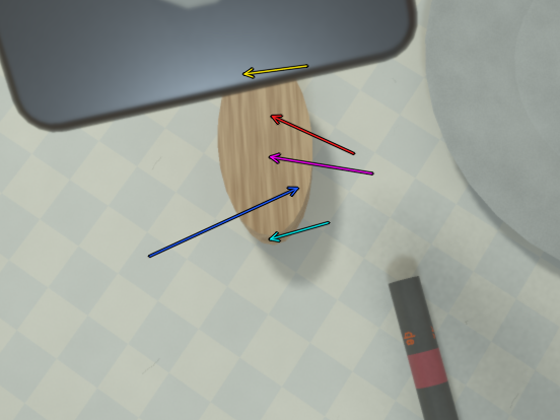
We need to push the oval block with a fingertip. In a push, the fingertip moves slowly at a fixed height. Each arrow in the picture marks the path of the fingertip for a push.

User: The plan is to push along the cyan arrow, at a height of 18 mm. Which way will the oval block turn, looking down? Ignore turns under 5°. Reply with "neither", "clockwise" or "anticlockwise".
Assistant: clockwise
